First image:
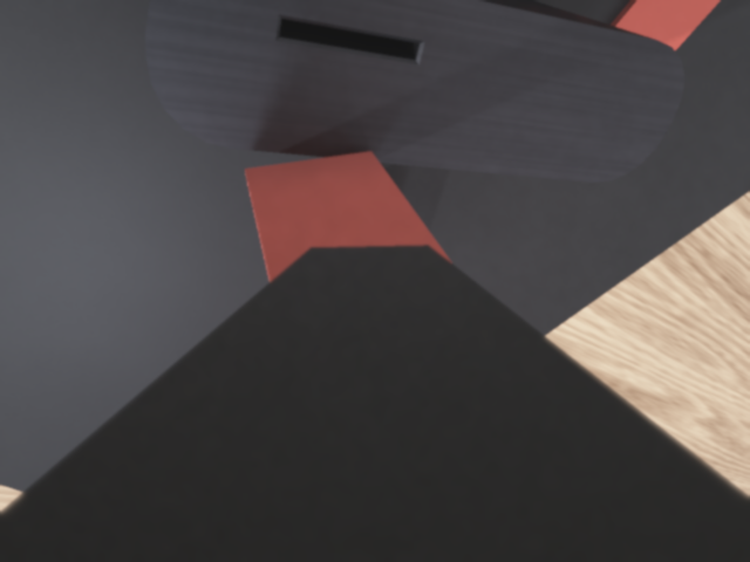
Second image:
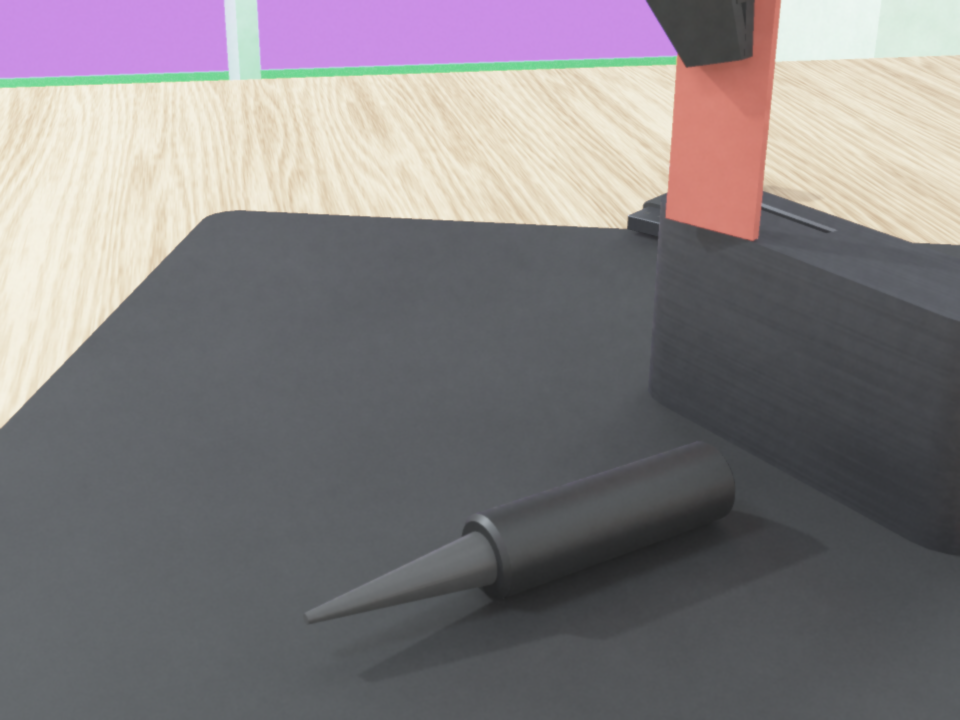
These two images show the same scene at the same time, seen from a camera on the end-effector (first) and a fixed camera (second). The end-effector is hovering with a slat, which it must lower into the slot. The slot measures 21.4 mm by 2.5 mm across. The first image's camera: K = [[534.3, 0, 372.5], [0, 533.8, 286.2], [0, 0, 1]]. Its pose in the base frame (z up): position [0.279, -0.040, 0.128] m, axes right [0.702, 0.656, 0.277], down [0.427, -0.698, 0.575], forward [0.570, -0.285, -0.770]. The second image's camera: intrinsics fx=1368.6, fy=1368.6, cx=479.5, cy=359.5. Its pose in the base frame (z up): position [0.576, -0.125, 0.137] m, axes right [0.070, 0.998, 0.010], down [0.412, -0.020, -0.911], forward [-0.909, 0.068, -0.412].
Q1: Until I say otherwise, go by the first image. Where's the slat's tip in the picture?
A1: (309, 165)

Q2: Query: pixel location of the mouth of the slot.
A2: (353, 41)

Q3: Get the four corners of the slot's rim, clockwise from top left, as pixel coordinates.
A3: (281, 18), (421, 44), (417, 61), (279, 37)

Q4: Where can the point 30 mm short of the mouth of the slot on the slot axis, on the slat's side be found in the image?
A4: (424, 104)

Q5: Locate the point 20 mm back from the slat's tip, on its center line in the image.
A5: (337, 224)

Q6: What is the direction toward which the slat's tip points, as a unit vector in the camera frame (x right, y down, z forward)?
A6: [-0.28, -0.57, 0.77]

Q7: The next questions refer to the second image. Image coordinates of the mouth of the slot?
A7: (791, 217)

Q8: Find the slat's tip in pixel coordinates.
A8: (710, 228)

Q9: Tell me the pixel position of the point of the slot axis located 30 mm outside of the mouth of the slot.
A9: (806, 75)

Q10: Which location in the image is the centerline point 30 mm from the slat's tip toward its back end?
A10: (723, 83)

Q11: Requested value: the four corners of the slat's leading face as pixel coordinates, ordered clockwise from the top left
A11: (665, 218), (671, 216), (757, 238), (752, 241)

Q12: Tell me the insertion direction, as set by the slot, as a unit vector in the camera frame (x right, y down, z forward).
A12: [-0.01, 0.91, 0.41]

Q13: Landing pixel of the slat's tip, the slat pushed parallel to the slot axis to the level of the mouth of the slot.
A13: (710, 229)

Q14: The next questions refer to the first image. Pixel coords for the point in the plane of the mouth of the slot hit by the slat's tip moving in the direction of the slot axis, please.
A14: (309, 164)

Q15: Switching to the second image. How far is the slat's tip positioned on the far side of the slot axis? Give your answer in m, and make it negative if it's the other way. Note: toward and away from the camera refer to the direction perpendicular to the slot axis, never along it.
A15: -0.0118

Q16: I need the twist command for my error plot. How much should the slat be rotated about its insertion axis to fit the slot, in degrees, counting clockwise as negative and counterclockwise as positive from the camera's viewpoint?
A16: -13.7°

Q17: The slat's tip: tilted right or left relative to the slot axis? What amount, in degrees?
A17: 0.0°

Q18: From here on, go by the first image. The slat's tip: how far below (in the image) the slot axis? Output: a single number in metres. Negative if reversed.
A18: 0.0185
